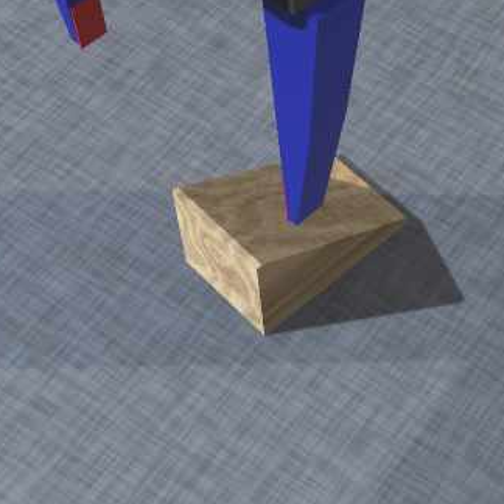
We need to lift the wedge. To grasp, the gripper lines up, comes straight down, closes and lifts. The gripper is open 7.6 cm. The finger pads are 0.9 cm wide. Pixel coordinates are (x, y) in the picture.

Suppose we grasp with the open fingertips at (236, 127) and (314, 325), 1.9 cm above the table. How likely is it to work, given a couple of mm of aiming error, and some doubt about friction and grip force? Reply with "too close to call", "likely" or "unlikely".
too close to call
